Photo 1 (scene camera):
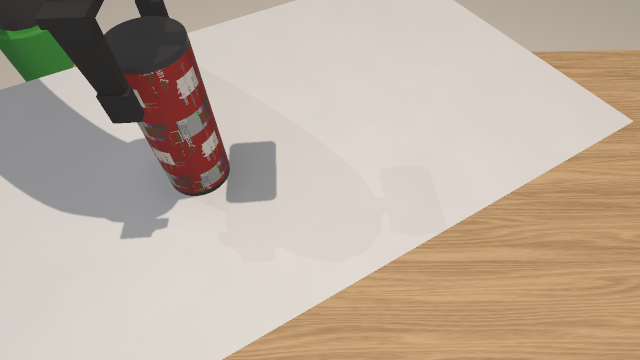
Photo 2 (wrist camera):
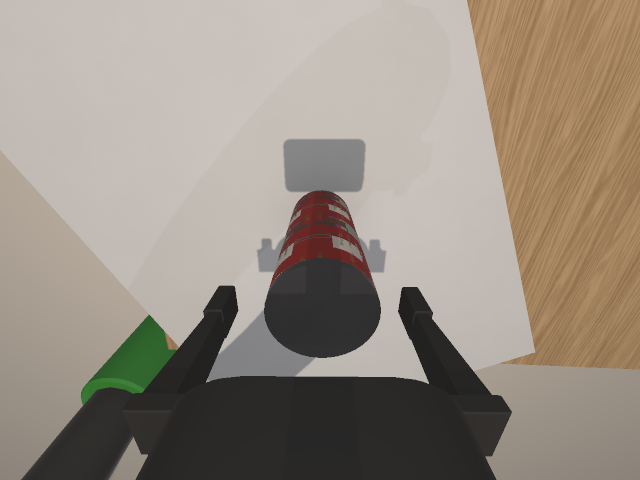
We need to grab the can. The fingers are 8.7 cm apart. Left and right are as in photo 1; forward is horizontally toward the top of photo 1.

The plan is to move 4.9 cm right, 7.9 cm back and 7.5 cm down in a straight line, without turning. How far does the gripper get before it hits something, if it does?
About 2.8 cm
